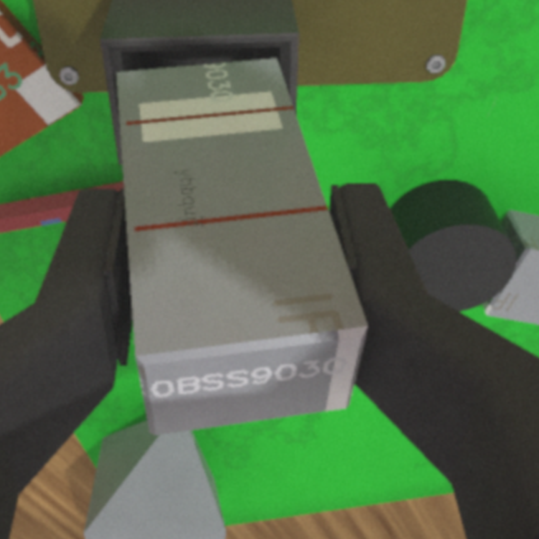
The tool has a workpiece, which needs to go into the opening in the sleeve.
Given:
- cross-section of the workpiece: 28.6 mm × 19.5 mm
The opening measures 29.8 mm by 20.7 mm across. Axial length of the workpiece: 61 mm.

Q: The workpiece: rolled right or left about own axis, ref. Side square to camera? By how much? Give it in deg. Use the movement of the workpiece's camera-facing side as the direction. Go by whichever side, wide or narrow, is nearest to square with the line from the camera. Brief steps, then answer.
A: Across its tip, its midline runs from [127, 113] to [269, 100]
Square to the camera, that would run from [128, 119] to [268, 93]
So it's rolled about 7° right
Answer: right, 7 degrees
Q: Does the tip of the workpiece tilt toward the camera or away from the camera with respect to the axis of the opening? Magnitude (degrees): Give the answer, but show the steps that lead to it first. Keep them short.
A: If it were straight, the workpiece would be seen about 29° from end-on
It's seen about 38° from end-on
Its back end leans 38 - 29 = 9° away from the camera, so its tip points toward the camera
Answer: toward, 9 degrees
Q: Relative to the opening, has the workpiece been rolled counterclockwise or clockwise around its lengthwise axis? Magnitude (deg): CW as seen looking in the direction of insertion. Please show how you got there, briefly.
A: Across its tip, its midline runs from [127, 113] to [269, 100]
Matched to the opening, that would run from [127, 113] to [269, 99]
So it's rolled about 1° clockwise
Answer: clockwise, 1 degree
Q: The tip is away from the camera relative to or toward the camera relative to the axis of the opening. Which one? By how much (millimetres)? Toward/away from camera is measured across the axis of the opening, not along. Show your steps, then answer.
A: Tip at [198, 106], opening at [203, 103]
Gap along the axis ≈ 3.3 mm
Pushed straight in, it lands at [199, 98]
Its miss has a component of 5.2 px toward the camera
Scale that way ≈ 4.64 px/mm
Offset = 5.2 / 4.64 = 1.1 mm
Answer: toward, 1.1 mm
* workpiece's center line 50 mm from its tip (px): [240, 322]
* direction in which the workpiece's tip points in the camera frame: [-0.15, -0.72, 0.68]
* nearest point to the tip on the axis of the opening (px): [203, 112]
